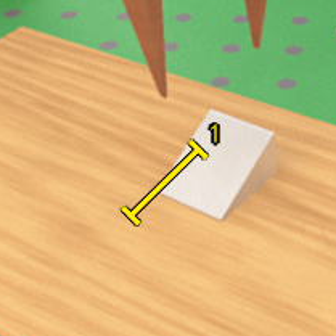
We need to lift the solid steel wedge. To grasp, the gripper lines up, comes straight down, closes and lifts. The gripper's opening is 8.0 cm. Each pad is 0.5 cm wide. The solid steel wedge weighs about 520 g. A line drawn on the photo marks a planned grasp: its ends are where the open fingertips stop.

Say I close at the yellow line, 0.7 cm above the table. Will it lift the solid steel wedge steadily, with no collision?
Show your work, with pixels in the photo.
Open fingertips: [130, 215] and [198, 149]
Way in: a finger hits the solid steel wedge at [198, 128].
Answer: No
